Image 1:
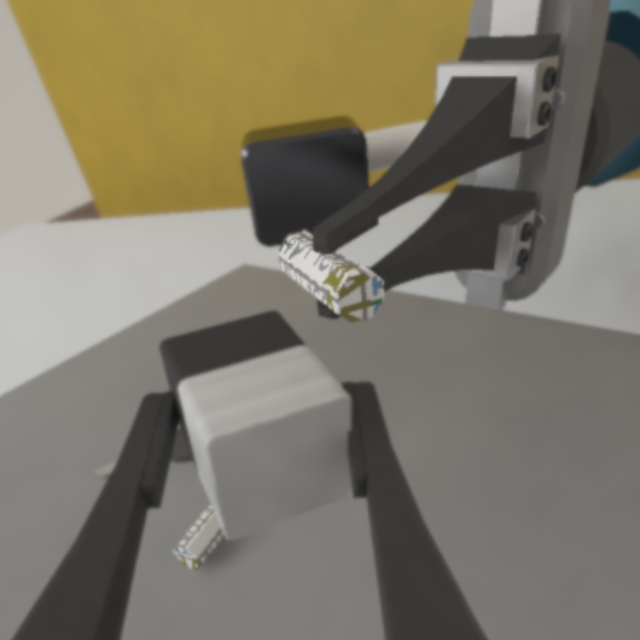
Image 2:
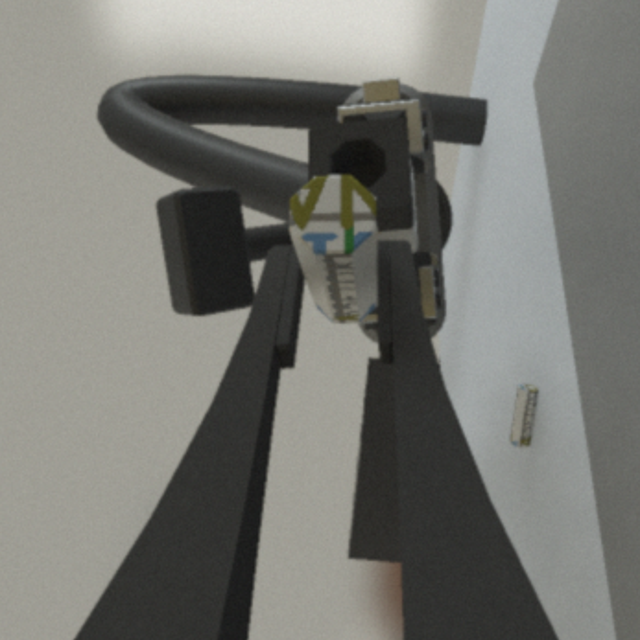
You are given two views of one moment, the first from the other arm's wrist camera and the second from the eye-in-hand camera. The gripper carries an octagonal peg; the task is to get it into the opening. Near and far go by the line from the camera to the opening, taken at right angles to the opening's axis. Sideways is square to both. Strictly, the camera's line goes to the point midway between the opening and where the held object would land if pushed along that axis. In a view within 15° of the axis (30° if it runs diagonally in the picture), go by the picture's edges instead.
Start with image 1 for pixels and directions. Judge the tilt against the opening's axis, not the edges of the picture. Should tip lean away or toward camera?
away
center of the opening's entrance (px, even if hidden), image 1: (229, 375)
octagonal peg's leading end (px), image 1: (361, 297)
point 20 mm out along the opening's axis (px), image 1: (195, 318)
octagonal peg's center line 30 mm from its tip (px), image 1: (299, 254)
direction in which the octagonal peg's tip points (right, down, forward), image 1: [0.40, 0.48, -0.78]
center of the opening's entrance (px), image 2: (358, 164)
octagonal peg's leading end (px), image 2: (346, 294)
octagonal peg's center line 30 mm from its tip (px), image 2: (333, 213)
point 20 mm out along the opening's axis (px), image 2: (339, 101)
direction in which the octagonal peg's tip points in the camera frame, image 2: [-0.03, 0.33, 0.94]
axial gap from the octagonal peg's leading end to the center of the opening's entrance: 0.0101 m
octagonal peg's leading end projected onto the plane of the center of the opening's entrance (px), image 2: (355, 311)
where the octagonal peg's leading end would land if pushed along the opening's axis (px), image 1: (388, 322)

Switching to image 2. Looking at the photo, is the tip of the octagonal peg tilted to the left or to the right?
To the left.

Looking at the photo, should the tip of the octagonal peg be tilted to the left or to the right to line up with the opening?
To the right.
